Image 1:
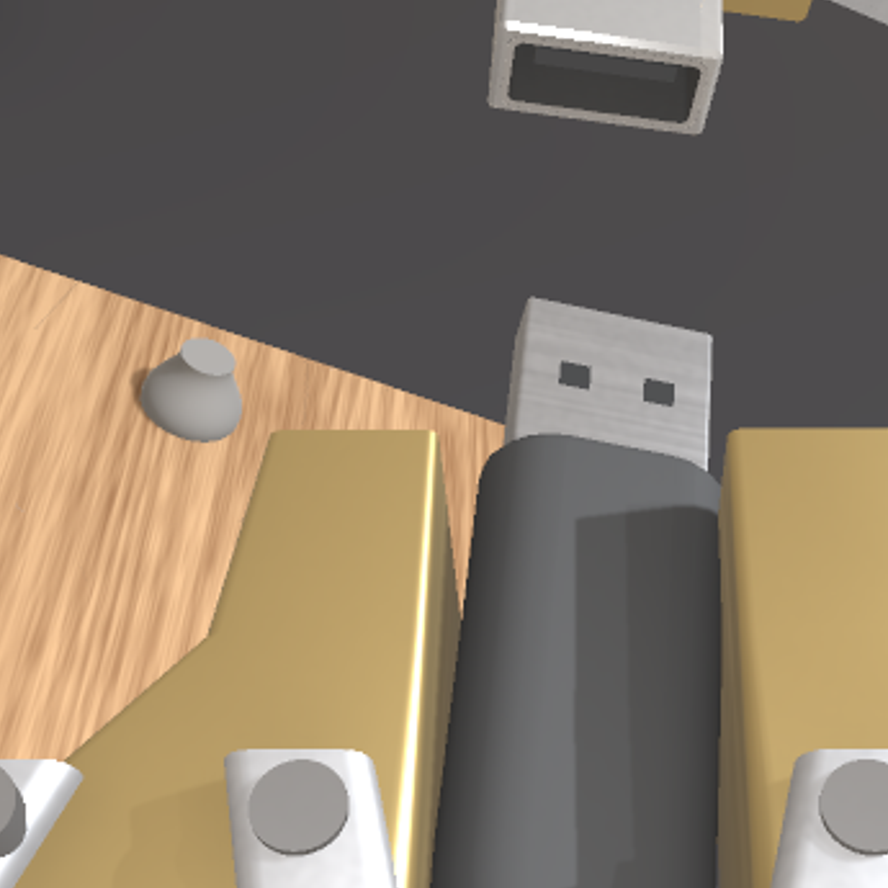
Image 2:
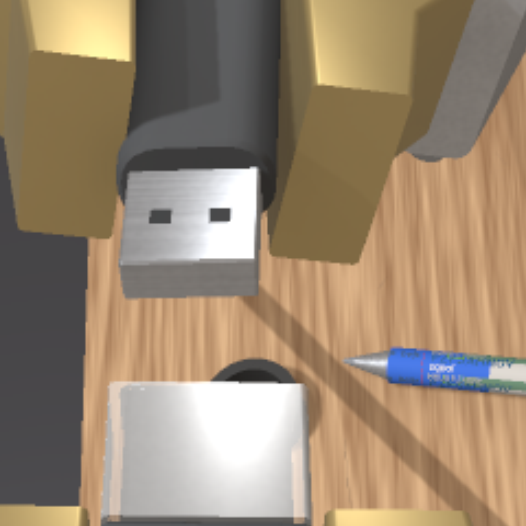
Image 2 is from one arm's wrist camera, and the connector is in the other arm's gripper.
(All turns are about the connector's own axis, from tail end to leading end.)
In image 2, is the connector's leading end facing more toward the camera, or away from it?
Toward
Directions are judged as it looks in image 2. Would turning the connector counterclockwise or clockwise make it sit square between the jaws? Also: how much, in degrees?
Clockwise, 13°
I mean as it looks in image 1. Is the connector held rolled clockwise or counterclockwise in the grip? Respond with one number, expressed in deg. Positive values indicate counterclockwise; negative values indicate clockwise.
-13
